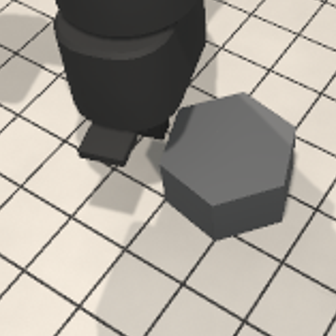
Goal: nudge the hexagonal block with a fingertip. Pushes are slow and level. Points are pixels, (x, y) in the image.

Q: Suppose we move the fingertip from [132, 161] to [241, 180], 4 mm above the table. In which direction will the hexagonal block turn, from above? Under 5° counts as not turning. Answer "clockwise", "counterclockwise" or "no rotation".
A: no rotation

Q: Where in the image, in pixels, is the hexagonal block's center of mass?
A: [229, 164]

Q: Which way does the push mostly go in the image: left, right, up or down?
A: right
